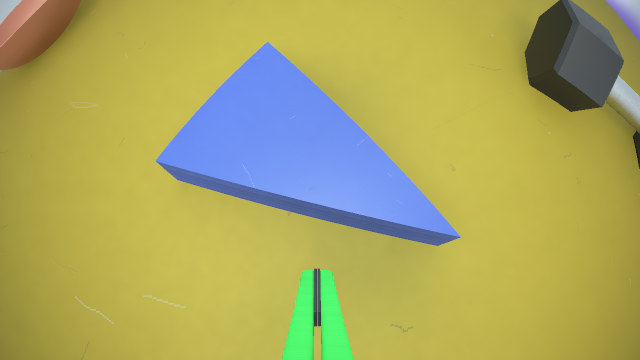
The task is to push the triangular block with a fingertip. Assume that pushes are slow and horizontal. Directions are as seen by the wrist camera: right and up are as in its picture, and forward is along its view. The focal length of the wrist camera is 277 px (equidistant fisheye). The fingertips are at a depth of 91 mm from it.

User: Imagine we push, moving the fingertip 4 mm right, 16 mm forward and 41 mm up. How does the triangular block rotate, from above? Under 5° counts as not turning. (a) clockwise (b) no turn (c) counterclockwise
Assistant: c
